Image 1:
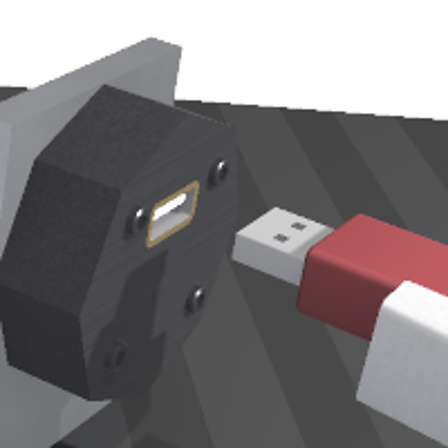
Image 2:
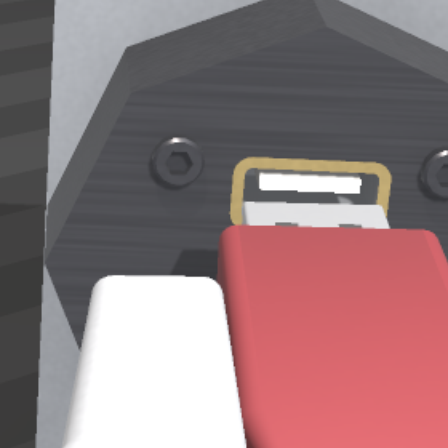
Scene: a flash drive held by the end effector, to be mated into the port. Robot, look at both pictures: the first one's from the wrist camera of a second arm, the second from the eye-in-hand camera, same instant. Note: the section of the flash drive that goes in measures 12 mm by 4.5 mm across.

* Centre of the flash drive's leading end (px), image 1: [253, 232]
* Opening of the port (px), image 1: [173, 213]
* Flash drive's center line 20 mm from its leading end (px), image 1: [378, 280]
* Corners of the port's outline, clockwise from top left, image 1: [154, 210], [195, 186], [190, 216], [149, 242]
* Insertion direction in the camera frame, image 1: [-0.81, -0.32, 0.49]
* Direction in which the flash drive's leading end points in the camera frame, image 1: [-0.79, -0.33, 0.52]
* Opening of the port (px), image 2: [310, 196]
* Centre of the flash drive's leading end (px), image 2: [311, 226]
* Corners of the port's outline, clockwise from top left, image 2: [245, 167], [380, 173], [374, 225], [240, 219]
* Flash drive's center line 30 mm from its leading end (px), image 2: [350, 390]
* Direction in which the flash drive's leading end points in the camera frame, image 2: [0.03, -0.37, 0.93]
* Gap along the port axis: 14.1 mm
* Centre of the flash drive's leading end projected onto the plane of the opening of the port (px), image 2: [292, 168]
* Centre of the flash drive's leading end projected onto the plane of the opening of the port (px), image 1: [169, 201]

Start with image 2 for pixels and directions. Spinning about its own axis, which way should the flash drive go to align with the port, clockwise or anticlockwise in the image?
It should go clockwise.

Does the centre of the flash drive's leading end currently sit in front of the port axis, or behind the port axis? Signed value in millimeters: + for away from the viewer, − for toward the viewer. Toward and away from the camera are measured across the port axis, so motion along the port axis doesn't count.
-3.3

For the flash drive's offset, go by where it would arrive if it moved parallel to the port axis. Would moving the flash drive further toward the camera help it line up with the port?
No

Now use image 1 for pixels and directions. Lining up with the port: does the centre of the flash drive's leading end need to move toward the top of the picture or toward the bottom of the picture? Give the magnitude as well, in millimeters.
Down, 1.6 mm
